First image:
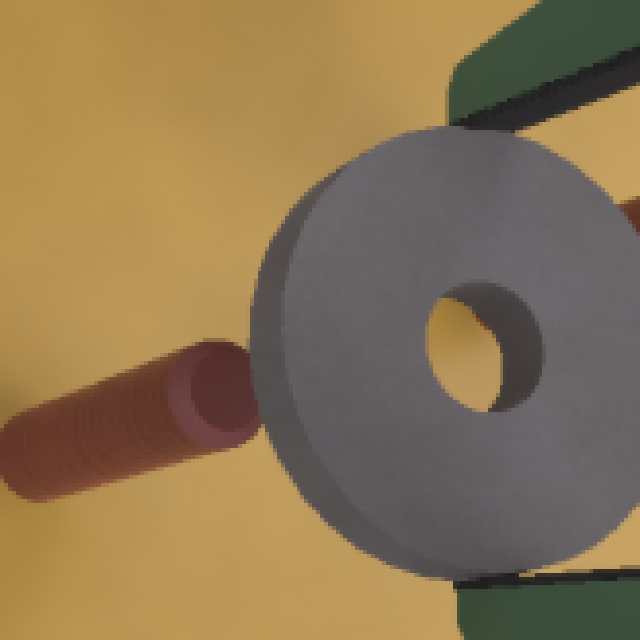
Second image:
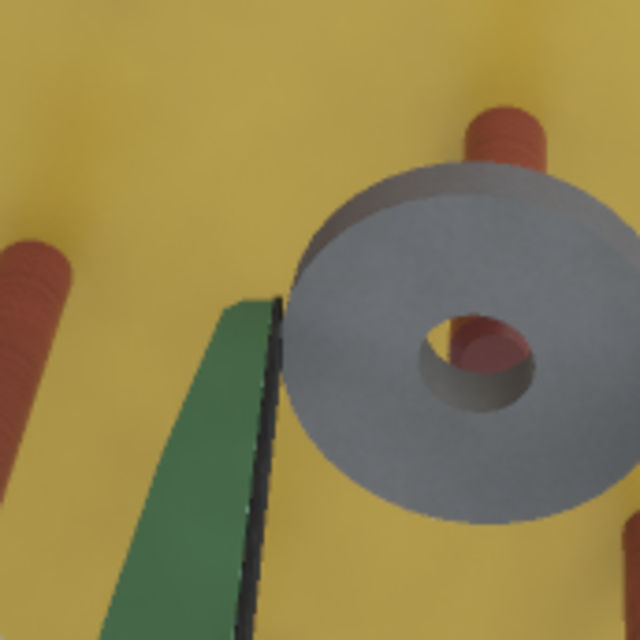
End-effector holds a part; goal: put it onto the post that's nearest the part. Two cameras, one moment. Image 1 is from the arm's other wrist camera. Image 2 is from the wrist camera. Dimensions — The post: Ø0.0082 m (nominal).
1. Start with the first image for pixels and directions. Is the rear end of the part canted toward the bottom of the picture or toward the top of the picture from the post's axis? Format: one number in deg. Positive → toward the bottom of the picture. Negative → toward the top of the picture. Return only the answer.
-3
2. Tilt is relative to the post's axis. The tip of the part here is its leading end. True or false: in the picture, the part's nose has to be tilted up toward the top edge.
True
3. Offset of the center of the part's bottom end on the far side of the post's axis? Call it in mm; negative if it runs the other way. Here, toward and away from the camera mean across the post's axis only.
11
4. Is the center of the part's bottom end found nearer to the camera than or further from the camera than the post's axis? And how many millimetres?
Further, 11 mm
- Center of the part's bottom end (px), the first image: (445, 362)
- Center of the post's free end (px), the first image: (226, 391)
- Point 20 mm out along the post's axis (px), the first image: (375, 340)
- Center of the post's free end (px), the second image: (494, 363)
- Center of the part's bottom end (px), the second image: (481, 325)
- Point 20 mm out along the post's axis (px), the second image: (486, 527)
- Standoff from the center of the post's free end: 10 mm
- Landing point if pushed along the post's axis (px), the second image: (485, 249)
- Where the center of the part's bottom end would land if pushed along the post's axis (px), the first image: (366, 386)
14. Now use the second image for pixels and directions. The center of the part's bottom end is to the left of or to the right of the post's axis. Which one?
Left
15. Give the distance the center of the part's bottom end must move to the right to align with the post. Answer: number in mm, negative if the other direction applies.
1
